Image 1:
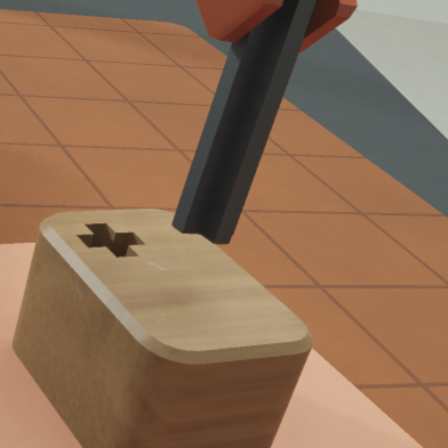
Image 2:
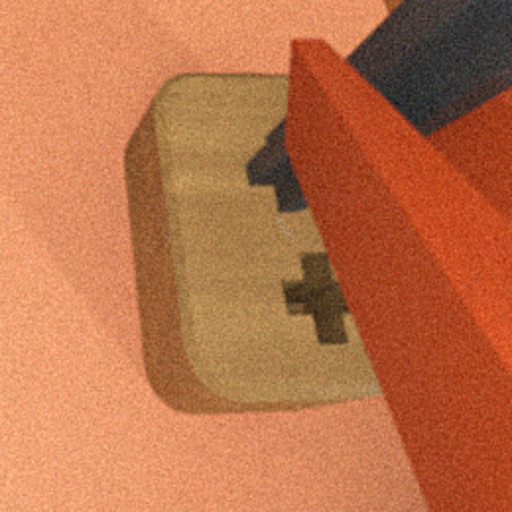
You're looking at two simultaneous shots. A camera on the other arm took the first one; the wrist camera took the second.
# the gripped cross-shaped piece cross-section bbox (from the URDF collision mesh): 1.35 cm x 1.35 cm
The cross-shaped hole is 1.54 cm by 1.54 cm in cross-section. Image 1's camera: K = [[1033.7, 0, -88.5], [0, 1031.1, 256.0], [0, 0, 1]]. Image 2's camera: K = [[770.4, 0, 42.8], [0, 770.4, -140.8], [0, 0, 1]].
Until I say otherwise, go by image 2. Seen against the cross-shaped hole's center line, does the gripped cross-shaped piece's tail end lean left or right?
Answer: left
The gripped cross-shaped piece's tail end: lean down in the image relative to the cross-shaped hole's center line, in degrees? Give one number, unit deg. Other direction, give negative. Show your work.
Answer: Tip at (281, 174)
50 mm back along its center line: (380, 96)
If it were straight, that would be at (406, 65)
The difference has a component of 33.0 px down in the image
At about 7.16 px/mm, that's 33.0 / 7.16 = 4.6 mm
Its tail end leans asin(4.6 / 50) = 5° that way, so its tip points up in the image
Final answer: 5
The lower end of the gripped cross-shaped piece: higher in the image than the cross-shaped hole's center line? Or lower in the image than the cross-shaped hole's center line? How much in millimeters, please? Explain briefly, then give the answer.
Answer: Tip at (281, 174), cross-shaped hole at (323, 296)
Gap along the axis ≈ 12.2 mm
Pushed straight in, it lands at (259, 192)
Its miss has a component of 104.1 px up in the image
Scale that way ≈ 5.63 px/mm
Offset = 104.1 / 5.63 = 18.5 mm
Final answer: 18.5 mm higher
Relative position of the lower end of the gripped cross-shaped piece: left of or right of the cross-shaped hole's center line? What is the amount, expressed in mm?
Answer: 9.0 mm left
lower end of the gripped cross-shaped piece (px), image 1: (201, 231)
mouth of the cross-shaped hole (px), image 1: (111, 239)
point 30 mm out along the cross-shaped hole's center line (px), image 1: (144, 119)
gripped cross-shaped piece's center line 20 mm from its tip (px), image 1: (232, 143)
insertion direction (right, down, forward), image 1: [-0.14, 0.86, 0.49]
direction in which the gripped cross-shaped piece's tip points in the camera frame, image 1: [-0.21, 0.90, 0.38]
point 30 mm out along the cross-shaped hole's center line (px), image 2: (397, 261)
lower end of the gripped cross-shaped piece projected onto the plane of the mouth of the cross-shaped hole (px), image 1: (185, 280)
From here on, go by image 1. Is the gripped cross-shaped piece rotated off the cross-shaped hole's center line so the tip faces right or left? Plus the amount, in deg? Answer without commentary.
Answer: 1° left
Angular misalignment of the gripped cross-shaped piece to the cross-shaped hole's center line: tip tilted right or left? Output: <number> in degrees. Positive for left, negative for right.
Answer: 1
